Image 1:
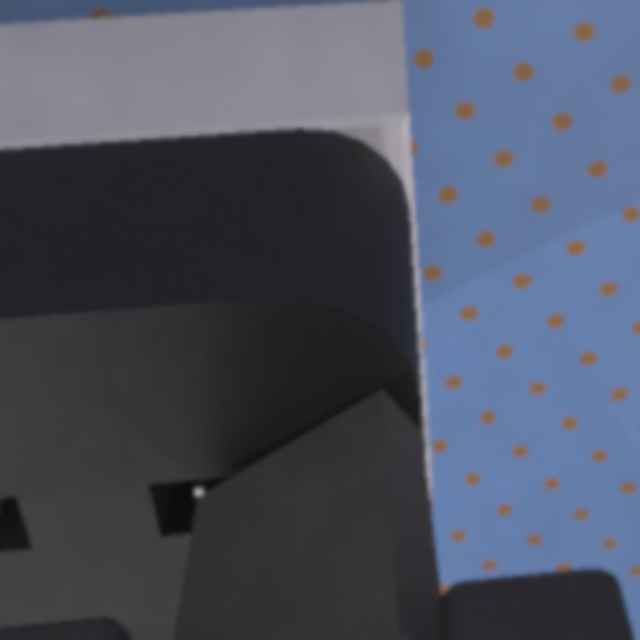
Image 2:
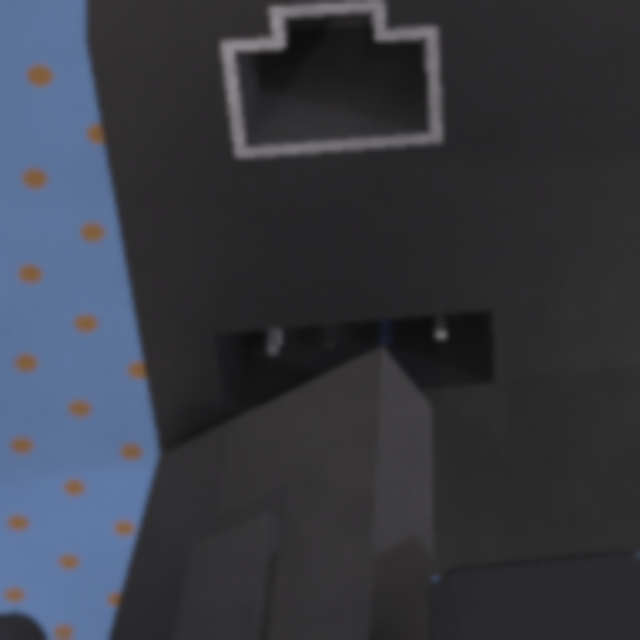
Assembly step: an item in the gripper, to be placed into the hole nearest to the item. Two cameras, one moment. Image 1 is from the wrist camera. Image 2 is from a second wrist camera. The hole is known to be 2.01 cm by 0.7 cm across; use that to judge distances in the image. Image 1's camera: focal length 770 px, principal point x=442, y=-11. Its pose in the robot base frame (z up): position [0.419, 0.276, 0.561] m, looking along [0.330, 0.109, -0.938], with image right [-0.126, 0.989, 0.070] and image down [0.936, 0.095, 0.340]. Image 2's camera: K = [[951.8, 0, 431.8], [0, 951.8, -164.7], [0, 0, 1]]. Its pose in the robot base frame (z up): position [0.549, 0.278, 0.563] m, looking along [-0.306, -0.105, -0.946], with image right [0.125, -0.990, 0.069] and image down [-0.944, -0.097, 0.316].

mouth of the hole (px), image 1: x=263, y=500
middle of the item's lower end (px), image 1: x=311, y=462
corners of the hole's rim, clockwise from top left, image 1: x=147, y=483, x=367, y=463, x=373, y=516, x=160, y=537
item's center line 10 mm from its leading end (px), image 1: x=307, y=576
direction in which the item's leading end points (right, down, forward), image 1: [-0.13, -0.33, 0.94]
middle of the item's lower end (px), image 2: x=293, y=427
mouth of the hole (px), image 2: x=357, y=359
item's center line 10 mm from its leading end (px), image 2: x=274, y=570
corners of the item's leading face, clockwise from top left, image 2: x=159, y=452, x=382, y=343, x=431, y=402, x=211, y=506
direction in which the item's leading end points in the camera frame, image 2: [-0.01, -0.32, 0.95]
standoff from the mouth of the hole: 1 mm
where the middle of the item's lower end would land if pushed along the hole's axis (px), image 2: x=294, y=419
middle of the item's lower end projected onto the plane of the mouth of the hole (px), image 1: x=311, y=454
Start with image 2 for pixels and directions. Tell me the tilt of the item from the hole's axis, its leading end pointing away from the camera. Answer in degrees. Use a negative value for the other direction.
-1
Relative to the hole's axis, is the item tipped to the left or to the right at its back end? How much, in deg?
left, 3°
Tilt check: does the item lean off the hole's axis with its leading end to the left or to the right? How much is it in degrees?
right, 3°
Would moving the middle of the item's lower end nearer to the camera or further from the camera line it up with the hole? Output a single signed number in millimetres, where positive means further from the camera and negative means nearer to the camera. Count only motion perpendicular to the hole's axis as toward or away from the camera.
-6
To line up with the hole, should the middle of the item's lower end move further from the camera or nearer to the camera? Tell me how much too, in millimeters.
nearer, 6 mm
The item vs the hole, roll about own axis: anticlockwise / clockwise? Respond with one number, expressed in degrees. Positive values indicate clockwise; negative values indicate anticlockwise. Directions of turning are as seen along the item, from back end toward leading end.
-29
